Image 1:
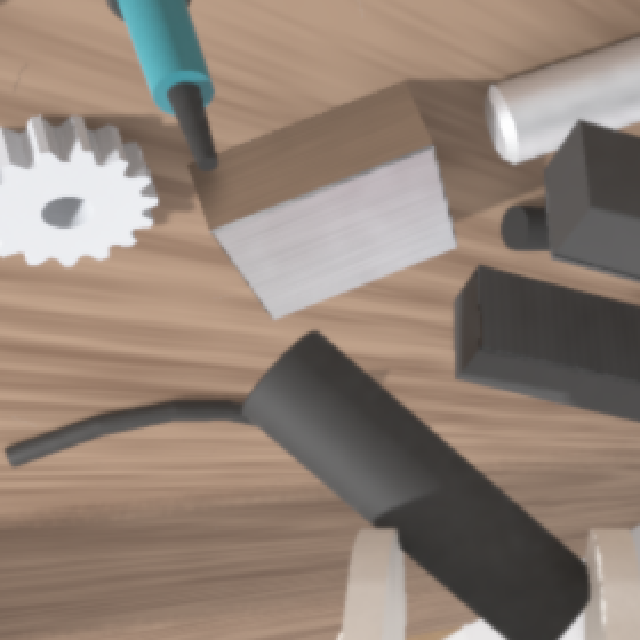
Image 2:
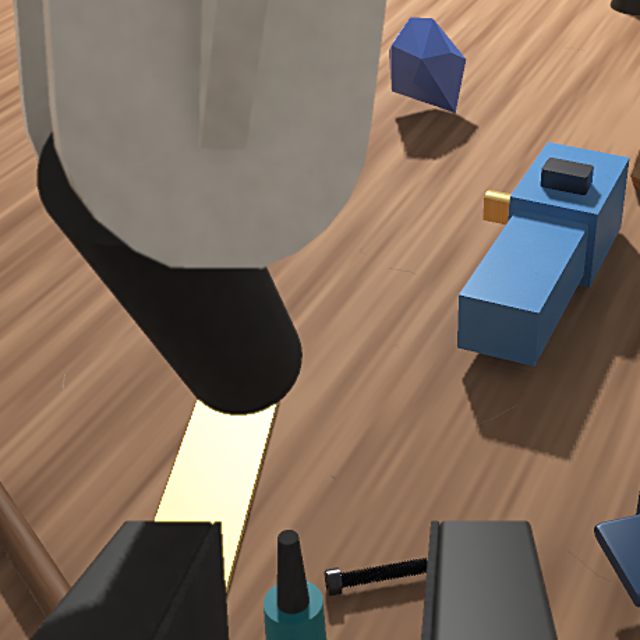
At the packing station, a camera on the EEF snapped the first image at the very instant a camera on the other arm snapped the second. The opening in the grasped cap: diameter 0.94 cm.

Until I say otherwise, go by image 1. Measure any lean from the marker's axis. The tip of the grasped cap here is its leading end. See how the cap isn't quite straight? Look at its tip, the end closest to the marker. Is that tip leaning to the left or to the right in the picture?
Left

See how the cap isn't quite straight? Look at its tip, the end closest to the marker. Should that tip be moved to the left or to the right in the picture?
Right

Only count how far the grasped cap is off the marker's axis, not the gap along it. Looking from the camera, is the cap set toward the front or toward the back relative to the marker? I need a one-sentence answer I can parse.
It is set toward the back.

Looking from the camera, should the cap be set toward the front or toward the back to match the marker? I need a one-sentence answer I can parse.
It should be set toward the front.

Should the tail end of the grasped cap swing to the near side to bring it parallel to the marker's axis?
Yes
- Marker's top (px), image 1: (208, 164)
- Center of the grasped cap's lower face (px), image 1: (278, 370)
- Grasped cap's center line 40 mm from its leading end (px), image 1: (556, 610)
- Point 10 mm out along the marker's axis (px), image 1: (232, 233)
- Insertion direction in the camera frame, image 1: [-0.37, -0.86, 0.35]
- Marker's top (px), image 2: (288, 537)
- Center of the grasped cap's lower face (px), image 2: (243, 359)
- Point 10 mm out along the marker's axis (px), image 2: (283, 472)
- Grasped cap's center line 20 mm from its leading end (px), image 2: (195, 282)
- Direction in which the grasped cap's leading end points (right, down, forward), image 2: [0.02, 0.34, 0.94]
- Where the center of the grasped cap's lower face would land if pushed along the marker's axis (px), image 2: (261, 543)
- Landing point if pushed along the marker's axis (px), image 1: (214, 181)
